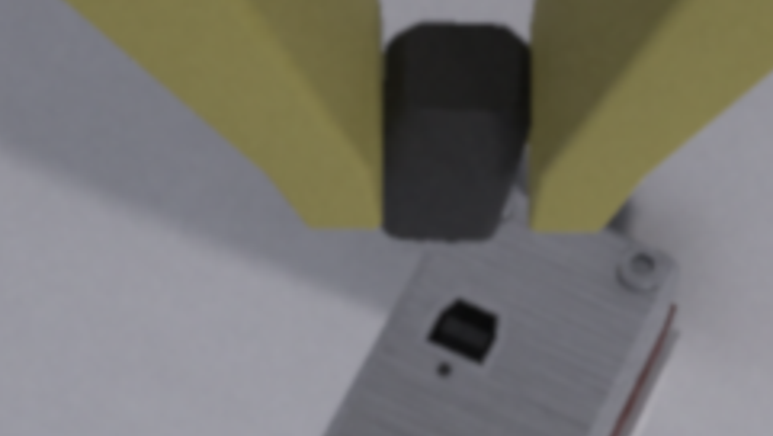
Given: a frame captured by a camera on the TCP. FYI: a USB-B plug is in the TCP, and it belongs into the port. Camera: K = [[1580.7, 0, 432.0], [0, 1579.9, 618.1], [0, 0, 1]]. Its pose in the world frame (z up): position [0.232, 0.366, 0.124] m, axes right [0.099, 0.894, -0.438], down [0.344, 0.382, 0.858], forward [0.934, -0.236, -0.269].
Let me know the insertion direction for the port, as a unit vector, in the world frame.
[0.99, -0.14, 0.00]
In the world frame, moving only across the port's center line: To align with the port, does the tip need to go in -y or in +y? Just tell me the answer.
+y
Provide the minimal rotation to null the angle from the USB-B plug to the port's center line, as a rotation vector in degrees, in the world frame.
[-2, -14, 8]
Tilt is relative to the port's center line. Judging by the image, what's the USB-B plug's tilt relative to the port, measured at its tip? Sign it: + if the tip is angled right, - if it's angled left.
-2.1°
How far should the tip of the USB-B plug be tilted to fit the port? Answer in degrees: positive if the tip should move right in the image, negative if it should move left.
+2.1°
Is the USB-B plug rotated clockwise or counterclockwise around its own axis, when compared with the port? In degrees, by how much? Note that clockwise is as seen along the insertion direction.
Counterclockwise, 25.2°
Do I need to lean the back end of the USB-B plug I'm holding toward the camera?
No.
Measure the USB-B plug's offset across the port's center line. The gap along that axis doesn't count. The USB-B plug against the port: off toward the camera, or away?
away
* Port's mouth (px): (465, 329)
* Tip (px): (434, 222)
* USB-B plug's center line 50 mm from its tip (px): (459, 80)
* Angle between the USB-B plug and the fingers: 3.4°
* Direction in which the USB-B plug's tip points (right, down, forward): [-0.04, 0.01, 1.00]
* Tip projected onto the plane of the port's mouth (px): (429, 317)
